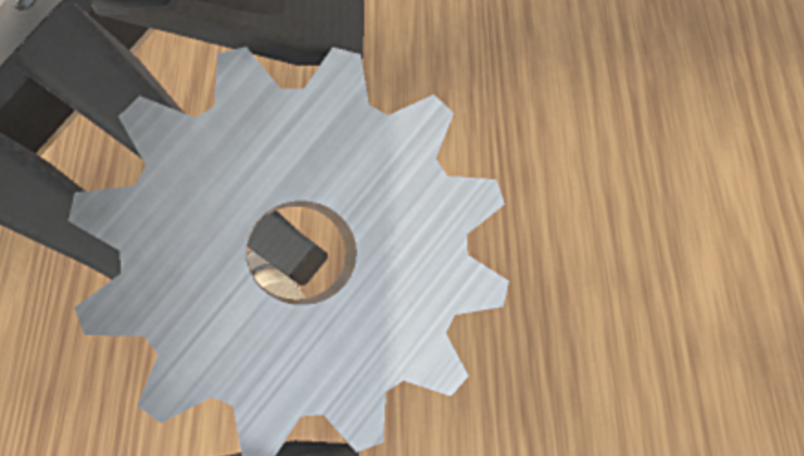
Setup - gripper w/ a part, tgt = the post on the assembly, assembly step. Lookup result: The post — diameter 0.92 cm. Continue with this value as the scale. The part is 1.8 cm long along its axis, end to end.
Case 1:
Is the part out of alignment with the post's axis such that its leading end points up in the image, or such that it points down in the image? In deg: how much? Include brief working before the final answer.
Leading end at (296, 252)
10 mm back along its center line: (299, 252)
If it were straight, that would be at (301, 256)
The difference has a component of 3.5 px up in the image
At about 8.92 px/mm, that's 3.5 / 8.92 = 0.4 mm
Its back end leans asin(0.4 / 10) = 2° that way, so its leading end points down in the image
So: 2 degrees down

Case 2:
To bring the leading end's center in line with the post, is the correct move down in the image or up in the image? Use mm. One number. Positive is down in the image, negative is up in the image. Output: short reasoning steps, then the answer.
Leading end at (296, 252), post at (279, 308)
Gap along the axis ≈ 66.6 mm
Pushed straight on, it lands at (276, 237)
Its miss has a component of 71.5 px up in the image
Scale that way ≈ 5.86 px/mm
Offset = 71.5 / 5.86 = 12.2 mm
So: 12.2

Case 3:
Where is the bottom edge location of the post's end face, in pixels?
(280, 335)

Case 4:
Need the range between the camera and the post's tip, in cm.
22.2 cm

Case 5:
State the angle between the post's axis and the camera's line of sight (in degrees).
5
